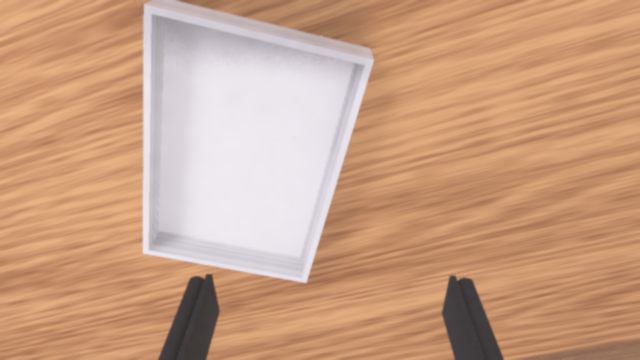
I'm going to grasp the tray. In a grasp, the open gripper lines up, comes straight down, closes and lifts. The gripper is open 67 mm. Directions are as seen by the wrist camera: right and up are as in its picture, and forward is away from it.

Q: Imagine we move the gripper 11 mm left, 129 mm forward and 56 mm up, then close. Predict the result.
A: The fingers miss it, and close on air.

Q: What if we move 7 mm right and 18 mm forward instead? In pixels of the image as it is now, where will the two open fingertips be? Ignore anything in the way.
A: (251, 279) and (451, 280)

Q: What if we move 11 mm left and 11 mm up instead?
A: (180, 256) and (408, 257)

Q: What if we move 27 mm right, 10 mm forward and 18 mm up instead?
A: (310, 226) and (522, 227)

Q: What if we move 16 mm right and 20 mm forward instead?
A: (277, 276) and (474, 277)

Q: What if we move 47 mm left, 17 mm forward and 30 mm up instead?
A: (88, 190) and (287, 190)

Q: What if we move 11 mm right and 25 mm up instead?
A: (254, 207) and (483, 208)
